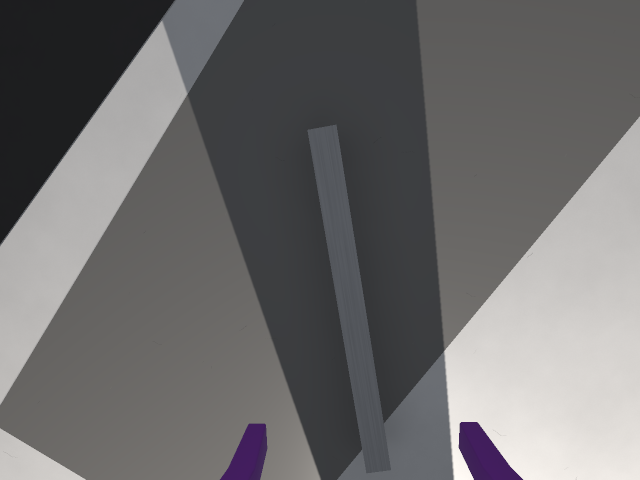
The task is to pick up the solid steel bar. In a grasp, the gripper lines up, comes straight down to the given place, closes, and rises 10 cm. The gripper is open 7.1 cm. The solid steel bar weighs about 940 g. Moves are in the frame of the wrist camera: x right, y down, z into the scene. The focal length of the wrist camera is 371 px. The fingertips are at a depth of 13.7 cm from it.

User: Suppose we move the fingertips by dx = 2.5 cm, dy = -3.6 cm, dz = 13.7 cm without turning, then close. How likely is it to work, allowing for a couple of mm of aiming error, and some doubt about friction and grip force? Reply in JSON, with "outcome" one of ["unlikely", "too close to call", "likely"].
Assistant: {"outcome": "likely"}

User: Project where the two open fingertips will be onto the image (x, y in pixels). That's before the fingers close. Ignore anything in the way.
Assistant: (327, 289) and (423, 287)

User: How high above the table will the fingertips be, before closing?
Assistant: 0.4 cm

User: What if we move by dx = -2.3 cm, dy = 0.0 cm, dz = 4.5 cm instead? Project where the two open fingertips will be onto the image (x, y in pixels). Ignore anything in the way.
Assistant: (234, 388) and (378, 387)

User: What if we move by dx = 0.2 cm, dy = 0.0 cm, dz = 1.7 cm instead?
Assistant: (276, 415) and (448, 414)

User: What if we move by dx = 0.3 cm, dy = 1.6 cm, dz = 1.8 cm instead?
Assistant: (279, 453) and (449, 452)

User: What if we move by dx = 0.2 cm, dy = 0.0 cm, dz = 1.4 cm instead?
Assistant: (275, 418) and (450, 417)

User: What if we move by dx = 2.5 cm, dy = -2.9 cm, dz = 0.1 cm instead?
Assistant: (332, 357) and (524, 355)

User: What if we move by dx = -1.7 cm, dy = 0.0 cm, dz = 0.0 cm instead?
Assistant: (221, 436) and (413, 435)

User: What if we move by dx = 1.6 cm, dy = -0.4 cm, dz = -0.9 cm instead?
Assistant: (308, 438) and (514, 436)
